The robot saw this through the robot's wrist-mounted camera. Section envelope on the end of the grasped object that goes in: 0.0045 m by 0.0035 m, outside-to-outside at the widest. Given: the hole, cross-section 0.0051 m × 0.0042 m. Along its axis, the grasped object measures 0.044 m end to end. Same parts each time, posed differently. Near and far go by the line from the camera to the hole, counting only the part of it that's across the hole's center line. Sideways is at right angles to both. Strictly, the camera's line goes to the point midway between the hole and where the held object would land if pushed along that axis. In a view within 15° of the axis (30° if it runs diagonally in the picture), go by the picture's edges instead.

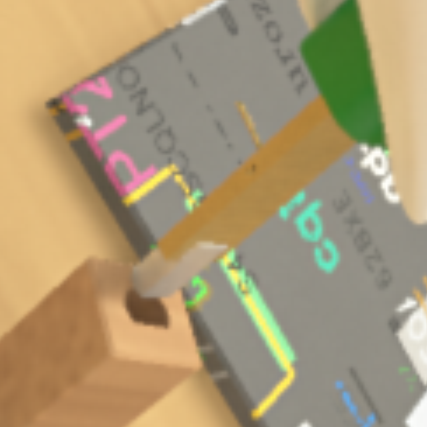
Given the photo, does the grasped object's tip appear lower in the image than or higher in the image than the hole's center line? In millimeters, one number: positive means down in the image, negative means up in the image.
-1.6
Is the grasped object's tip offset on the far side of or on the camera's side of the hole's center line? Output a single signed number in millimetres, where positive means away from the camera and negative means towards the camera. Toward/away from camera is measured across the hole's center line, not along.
2.2
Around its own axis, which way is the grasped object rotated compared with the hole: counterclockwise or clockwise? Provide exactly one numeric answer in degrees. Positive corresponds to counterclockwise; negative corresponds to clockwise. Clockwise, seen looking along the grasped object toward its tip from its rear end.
10
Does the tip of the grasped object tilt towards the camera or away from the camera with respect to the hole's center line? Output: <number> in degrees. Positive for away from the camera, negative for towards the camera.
0
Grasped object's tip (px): (150, 285)
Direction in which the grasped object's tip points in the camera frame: [-0.70, 0.55, 0.46]

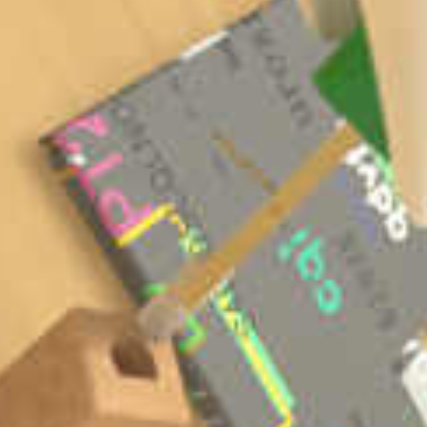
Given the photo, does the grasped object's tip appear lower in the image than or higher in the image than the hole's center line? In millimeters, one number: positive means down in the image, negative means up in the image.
-1.0
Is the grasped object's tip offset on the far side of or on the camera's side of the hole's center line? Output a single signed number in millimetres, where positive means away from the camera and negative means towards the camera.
4.0
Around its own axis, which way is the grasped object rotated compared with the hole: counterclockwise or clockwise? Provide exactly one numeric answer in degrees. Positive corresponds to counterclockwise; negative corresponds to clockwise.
42
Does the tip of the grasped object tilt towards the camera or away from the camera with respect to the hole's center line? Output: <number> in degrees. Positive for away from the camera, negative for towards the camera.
-5
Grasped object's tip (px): (157, 328)
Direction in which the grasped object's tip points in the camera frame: [-0.67, 0.64, 0.38]

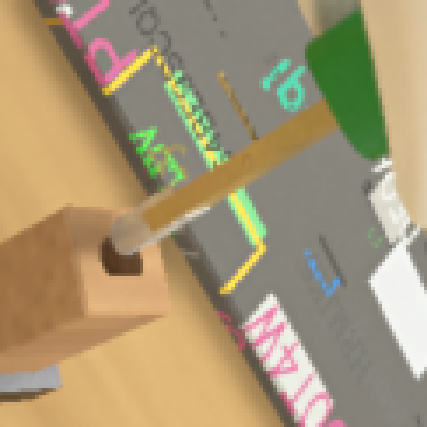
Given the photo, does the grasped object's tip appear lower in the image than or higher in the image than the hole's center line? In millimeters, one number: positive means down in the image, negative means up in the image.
-1.4
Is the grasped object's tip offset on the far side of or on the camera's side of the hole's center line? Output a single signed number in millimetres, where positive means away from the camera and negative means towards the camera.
0.9
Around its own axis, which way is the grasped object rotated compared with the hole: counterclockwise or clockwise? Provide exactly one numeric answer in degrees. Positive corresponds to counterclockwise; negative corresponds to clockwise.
18
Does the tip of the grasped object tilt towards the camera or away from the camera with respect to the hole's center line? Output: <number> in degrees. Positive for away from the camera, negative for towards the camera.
-6
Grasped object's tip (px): (128, 240)
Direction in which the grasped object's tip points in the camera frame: [-0.77, 0.41, 0.49]

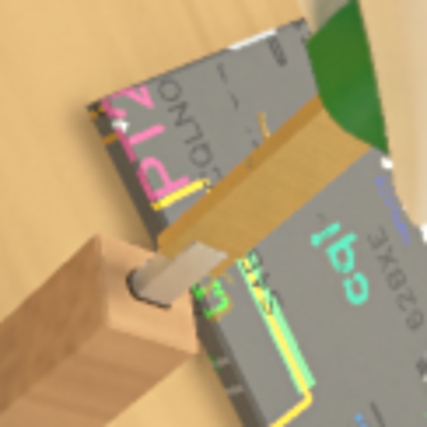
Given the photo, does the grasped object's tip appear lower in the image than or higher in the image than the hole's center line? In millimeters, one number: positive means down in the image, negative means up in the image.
0.0
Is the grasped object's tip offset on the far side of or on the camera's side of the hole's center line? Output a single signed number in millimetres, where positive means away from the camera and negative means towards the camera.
0.0
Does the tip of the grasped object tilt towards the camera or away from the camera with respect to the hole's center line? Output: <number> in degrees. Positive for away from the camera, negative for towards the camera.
0
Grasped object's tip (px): (150, 290)
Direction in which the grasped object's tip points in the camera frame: [-0.70, 0.55, 0.46]

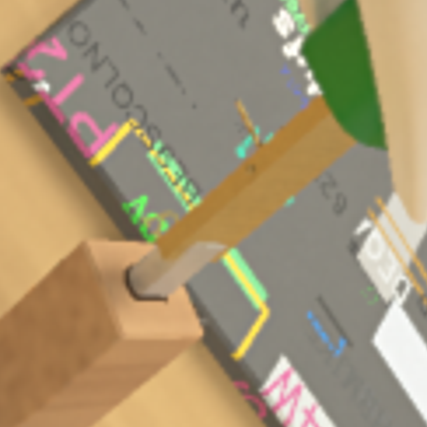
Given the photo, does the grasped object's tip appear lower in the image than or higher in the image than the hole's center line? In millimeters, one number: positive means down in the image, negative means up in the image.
0.0
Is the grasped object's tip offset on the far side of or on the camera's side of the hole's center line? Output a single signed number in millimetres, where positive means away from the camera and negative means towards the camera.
0.0
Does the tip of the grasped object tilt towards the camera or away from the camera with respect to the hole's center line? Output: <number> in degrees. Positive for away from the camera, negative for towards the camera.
0
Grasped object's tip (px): (148, 285)
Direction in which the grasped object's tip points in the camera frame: [-0.70, 0.55, 0.46]
